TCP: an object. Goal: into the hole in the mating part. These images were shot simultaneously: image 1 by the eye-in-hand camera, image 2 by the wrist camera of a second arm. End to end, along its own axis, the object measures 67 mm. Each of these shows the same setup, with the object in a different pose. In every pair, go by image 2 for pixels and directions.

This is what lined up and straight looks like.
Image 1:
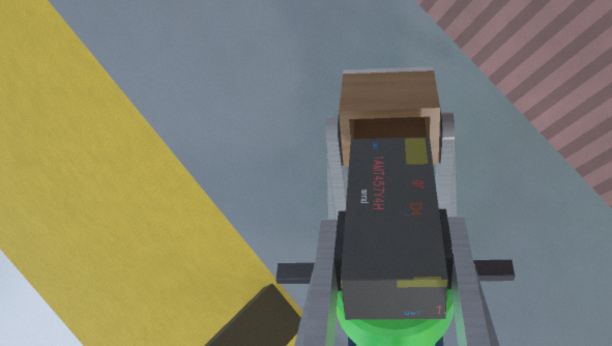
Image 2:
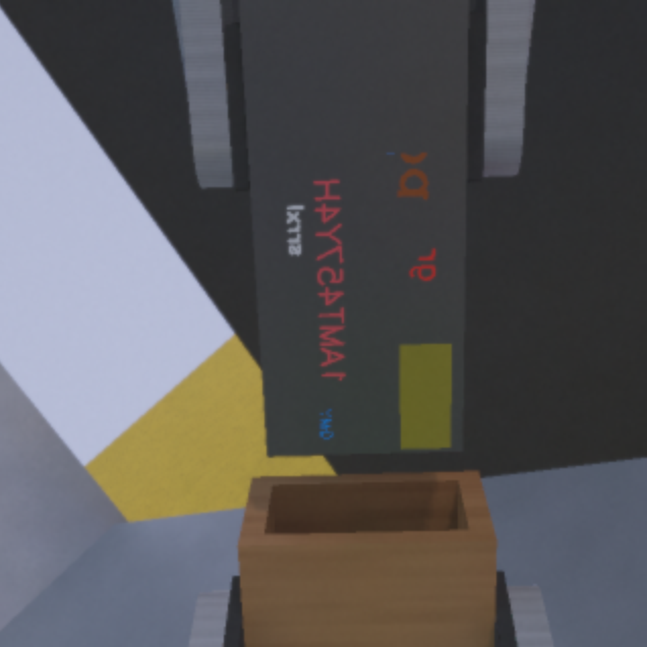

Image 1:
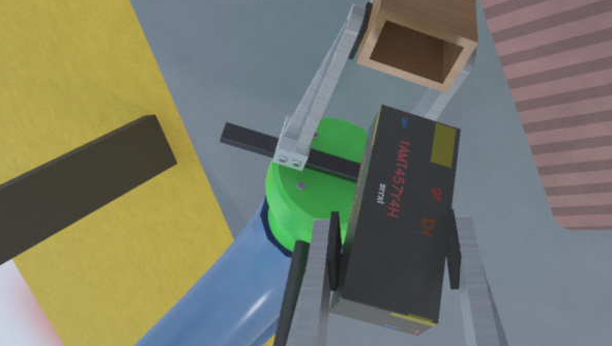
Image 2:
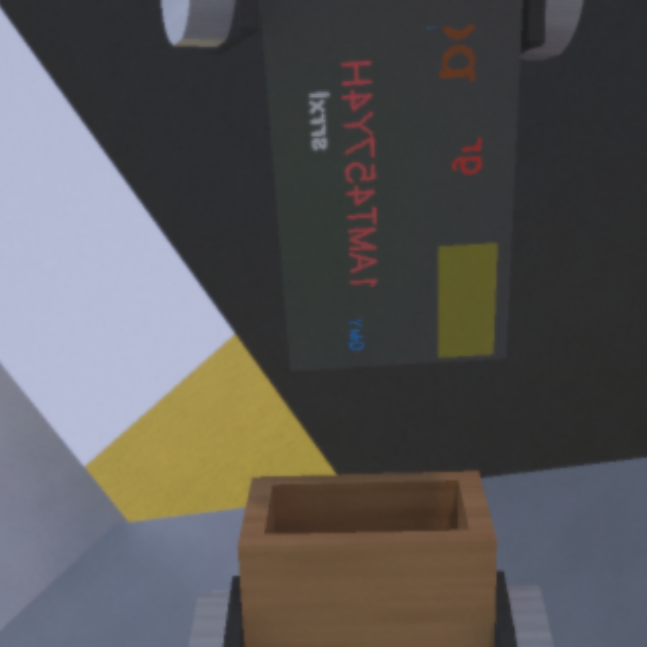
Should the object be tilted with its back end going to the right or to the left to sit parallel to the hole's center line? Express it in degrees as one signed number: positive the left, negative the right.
-1
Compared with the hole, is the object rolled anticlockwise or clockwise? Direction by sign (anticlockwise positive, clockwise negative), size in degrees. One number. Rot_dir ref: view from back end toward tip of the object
2

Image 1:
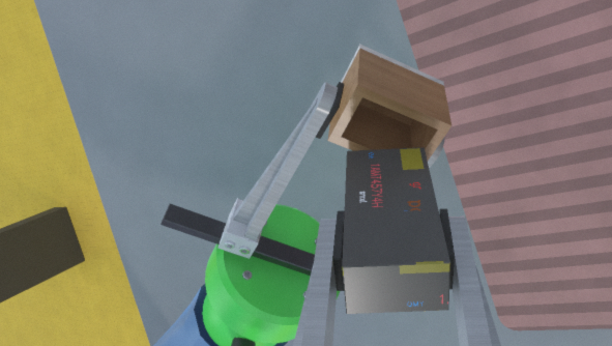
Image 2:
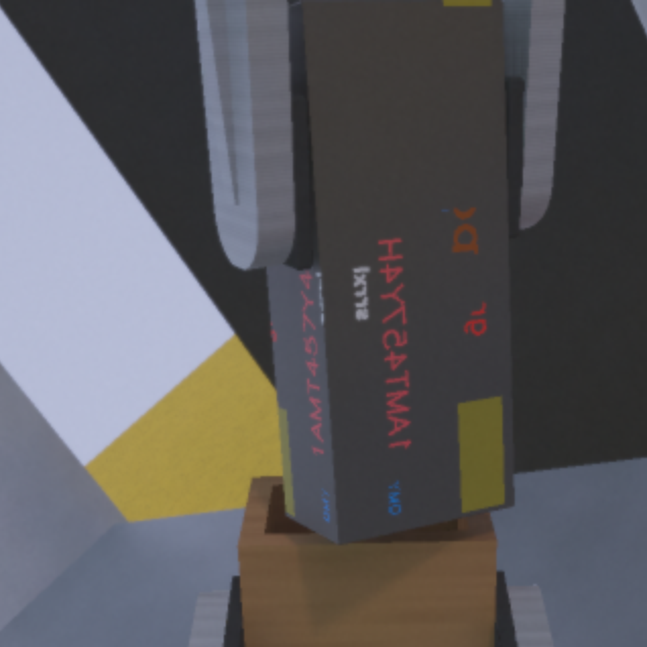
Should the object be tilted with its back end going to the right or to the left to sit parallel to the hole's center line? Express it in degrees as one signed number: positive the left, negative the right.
-2
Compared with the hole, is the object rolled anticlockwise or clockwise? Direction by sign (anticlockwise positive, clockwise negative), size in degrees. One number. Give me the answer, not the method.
28

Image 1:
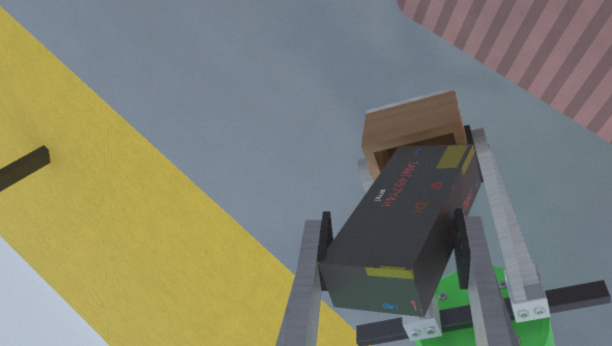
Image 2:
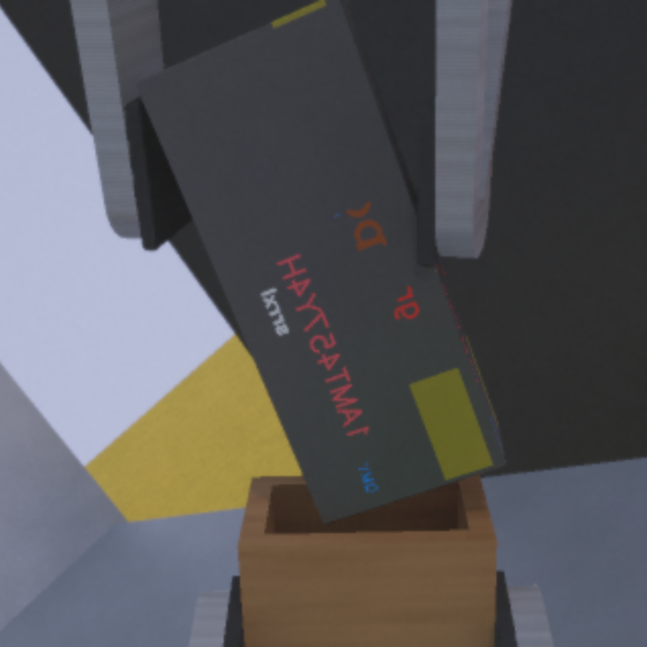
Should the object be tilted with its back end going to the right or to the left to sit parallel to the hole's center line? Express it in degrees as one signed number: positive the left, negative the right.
-20
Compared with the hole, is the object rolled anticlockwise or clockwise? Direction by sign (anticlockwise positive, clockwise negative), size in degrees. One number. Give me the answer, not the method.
-3

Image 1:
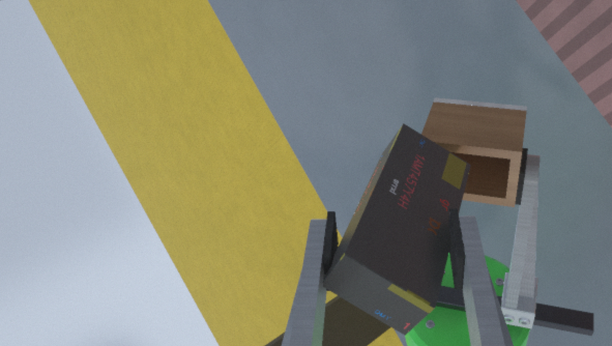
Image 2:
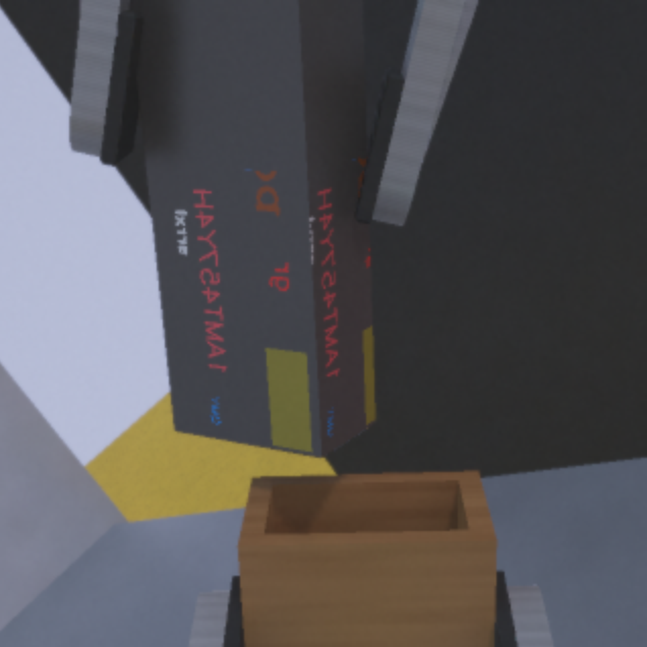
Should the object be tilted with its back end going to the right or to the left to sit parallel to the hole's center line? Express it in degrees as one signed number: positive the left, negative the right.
-1
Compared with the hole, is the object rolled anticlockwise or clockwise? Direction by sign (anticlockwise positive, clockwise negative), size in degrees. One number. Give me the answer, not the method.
-30
